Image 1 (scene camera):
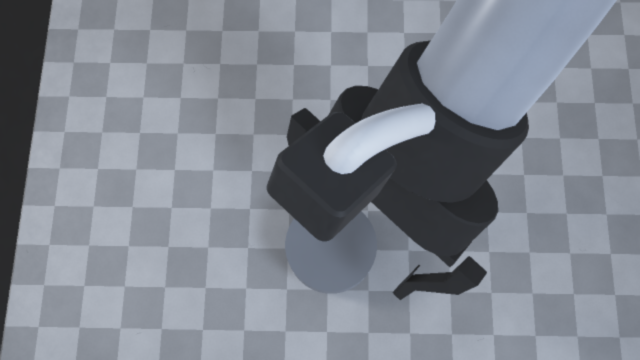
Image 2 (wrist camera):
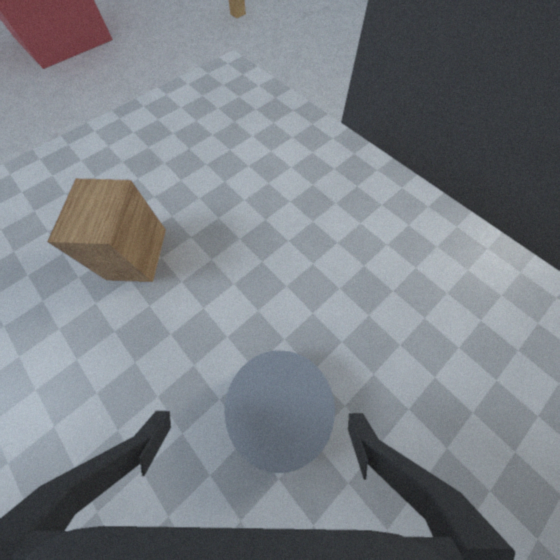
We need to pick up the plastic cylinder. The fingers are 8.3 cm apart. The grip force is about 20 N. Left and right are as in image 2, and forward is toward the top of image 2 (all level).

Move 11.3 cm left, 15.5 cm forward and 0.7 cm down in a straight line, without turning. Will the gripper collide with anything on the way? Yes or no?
Yes
